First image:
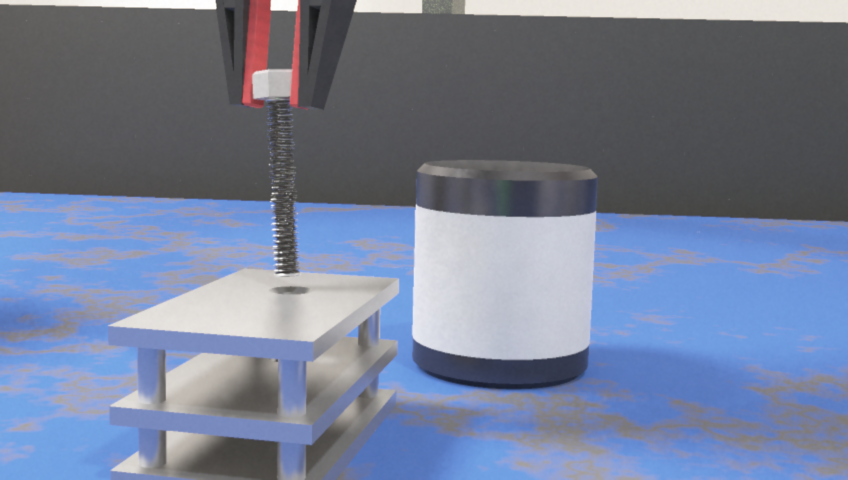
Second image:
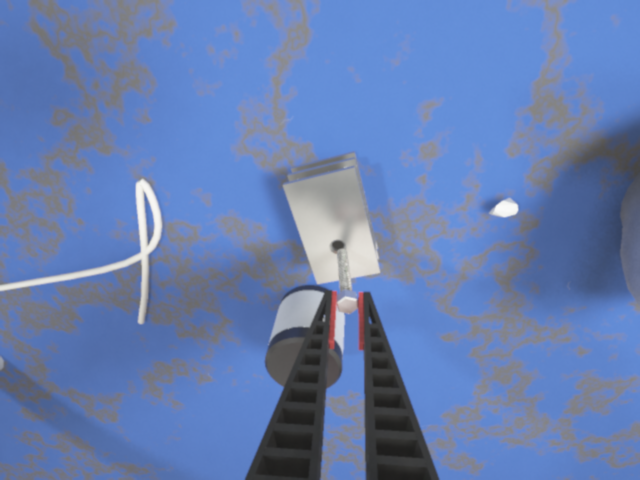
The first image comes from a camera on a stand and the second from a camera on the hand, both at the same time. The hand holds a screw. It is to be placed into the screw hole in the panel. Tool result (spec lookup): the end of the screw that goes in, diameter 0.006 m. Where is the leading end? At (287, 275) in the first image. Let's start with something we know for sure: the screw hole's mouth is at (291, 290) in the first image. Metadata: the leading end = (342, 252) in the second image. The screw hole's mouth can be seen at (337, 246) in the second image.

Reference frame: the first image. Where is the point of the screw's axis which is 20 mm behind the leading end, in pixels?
(283, 183)
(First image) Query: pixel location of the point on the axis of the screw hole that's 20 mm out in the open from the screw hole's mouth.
(292, 196)
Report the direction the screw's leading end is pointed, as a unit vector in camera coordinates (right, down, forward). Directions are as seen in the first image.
[0.04, 1.00, 0.06]
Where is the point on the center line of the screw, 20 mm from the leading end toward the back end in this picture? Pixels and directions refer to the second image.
(344, 274)
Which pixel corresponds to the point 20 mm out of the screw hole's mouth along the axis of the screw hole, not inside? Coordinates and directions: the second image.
(336, 266)
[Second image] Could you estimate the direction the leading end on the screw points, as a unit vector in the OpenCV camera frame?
[-0.01, -0.52, 0.85]
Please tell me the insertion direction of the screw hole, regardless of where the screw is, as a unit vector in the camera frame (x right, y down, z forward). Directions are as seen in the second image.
[0.09, -0.49, 0.87]
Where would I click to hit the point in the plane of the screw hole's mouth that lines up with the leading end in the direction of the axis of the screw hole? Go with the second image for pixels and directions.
(342, 250)
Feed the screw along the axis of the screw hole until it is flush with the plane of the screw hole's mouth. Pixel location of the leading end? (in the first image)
(287, 287)
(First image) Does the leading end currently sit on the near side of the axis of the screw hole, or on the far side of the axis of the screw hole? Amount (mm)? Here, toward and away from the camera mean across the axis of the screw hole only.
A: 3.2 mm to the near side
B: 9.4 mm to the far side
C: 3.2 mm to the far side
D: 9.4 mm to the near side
C
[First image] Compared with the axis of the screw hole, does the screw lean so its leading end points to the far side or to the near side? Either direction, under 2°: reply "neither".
near side
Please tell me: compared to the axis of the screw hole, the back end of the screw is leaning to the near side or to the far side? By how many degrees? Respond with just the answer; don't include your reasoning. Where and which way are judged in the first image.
5° to the far side
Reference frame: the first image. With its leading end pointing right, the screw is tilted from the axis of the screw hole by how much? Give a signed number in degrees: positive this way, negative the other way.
+3
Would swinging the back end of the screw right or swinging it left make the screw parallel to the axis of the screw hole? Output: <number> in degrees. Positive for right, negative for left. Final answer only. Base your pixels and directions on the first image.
+3
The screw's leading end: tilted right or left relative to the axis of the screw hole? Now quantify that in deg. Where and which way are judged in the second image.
5° left
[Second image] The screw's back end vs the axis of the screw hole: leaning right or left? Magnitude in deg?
5° right
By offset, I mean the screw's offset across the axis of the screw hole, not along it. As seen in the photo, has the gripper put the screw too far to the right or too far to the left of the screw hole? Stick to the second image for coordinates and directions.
It has put it too far to the right.
